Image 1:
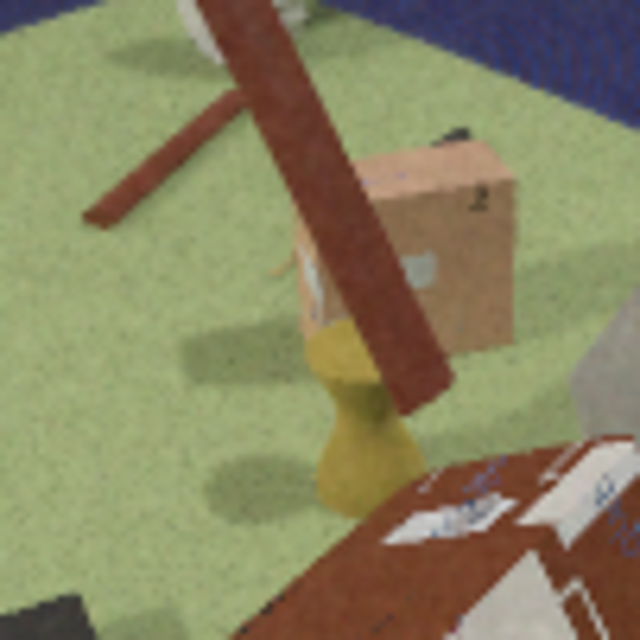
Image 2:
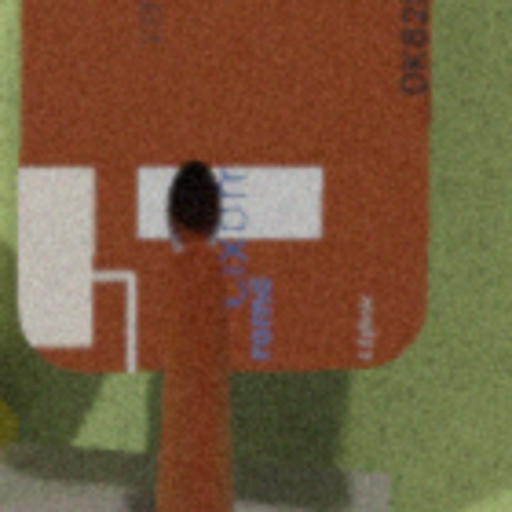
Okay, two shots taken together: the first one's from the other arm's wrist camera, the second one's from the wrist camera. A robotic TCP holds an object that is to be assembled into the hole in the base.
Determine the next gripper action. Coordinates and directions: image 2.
Move the object 2.5 mm toward the camera. Then slide it straight in.
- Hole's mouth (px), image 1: [471, 515]
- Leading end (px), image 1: [427, 396]
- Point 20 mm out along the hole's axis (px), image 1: [402, 378]
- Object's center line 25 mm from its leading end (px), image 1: [340, 218]
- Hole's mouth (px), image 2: [194, 210]
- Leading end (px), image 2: [197, 290]
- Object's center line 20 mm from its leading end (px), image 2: [196, 380]
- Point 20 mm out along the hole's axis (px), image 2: [198, 281]
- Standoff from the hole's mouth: 16.0 mm
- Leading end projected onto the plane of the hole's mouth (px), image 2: [194, 232]
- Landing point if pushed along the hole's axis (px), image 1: [482, 505]
